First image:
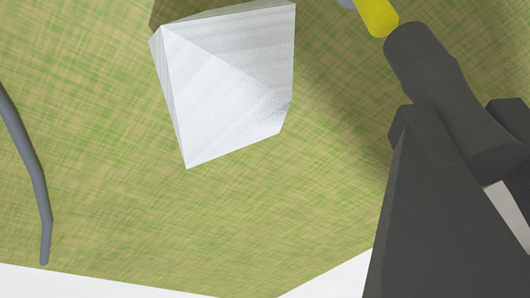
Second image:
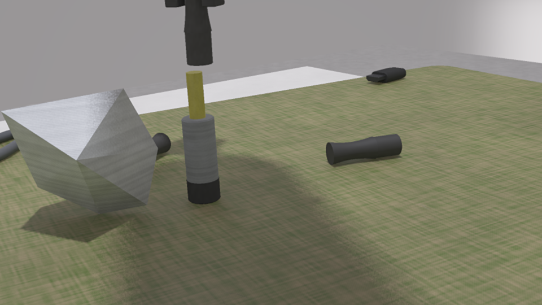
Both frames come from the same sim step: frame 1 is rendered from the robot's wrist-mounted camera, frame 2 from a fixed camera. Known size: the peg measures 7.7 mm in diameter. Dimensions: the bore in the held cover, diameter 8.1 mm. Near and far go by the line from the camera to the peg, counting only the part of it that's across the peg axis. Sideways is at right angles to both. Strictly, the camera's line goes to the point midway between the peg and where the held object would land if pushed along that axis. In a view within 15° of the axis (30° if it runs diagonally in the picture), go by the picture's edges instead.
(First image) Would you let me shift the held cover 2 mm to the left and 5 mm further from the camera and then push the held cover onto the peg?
Not yet. That move goes the wrong way. Shift the held cover 2 mm to the left and 5 mm nearer to the camera. Then guide it straight on.
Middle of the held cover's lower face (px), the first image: [406, 42]
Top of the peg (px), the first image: [383, 24]
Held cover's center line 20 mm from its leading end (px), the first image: [440, 92]
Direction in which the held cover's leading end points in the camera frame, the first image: [-0.11, -0.74, 0.66]
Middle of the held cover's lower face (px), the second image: [200, 63]
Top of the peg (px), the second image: [193, 72]
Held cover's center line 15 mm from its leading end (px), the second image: [197, 30]
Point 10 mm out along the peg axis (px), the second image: [192, 50]
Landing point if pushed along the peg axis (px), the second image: [200, 73]
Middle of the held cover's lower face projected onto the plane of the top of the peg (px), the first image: [400, 32]
